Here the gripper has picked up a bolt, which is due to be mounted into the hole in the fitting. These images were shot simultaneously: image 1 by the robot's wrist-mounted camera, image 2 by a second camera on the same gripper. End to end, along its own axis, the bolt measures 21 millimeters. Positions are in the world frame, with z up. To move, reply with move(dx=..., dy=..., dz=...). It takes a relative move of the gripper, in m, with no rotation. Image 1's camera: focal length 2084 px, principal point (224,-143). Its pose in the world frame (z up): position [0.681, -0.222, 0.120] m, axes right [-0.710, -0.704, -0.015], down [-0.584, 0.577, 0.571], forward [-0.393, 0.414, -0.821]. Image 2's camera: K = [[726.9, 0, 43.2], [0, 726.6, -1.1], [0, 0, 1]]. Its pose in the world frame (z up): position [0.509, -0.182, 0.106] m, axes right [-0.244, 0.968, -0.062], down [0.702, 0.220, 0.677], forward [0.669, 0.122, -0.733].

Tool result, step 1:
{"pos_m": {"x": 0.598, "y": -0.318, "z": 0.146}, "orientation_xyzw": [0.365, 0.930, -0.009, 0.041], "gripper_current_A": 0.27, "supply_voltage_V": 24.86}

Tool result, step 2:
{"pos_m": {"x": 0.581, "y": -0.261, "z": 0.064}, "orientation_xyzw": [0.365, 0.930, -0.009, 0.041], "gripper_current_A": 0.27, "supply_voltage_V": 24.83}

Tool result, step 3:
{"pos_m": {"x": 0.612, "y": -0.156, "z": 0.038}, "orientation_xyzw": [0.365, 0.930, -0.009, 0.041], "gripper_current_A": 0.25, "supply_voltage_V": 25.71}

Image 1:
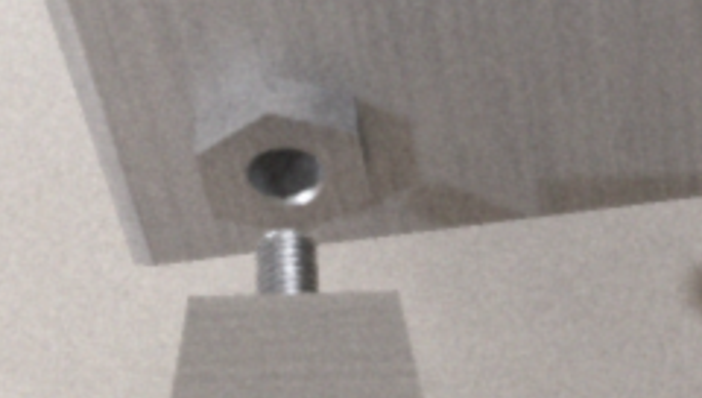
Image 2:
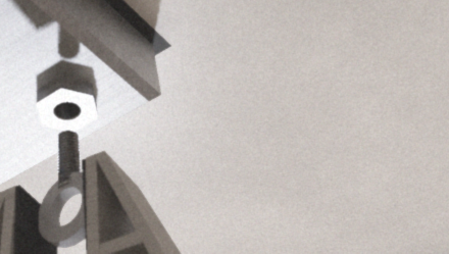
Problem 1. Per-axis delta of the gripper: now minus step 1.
{"x": 0.014, "y": 0.162, "z": -0.108}

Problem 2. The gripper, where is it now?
{"x": 0.612, "y": -0.156, "z": 0.038}

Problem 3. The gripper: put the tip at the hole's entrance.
move(dx=0.000, dy=0.000, dz=-0.006)
